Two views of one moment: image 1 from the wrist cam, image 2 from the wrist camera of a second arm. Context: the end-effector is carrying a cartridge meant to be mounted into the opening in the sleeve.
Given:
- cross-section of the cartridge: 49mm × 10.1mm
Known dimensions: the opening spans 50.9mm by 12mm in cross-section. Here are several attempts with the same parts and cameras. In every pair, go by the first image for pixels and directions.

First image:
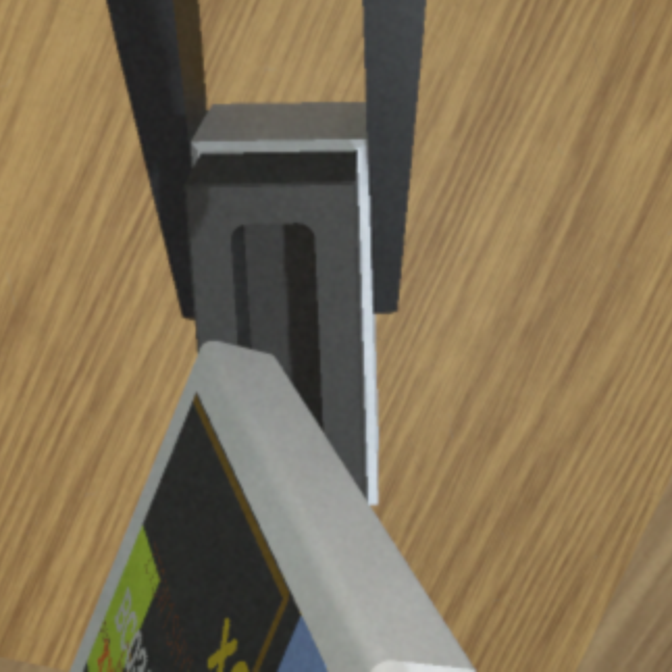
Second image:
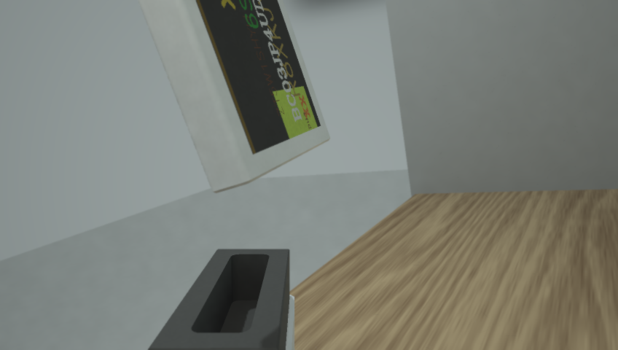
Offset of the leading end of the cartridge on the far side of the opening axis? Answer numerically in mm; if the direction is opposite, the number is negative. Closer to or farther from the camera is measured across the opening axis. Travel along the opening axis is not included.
5.6

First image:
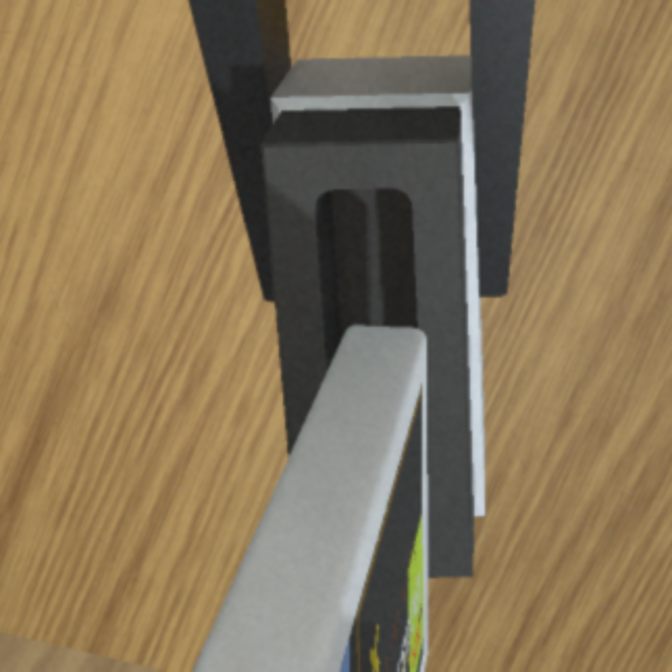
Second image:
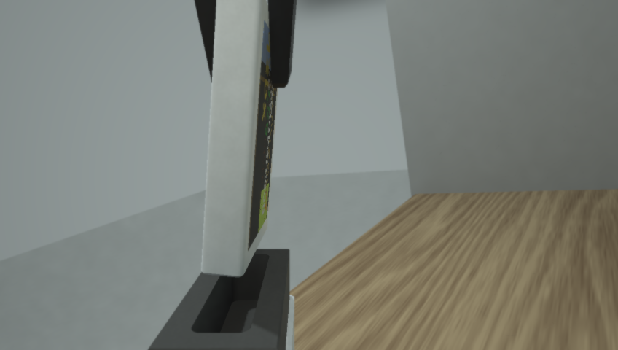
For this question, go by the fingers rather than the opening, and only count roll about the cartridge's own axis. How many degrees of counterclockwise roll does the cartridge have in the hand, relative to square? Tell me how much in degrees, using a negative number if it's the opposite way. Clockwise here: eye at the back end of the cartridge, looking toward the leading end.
0
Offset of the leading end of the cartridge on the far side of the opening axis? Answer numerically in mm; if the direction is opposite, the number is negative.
14.2
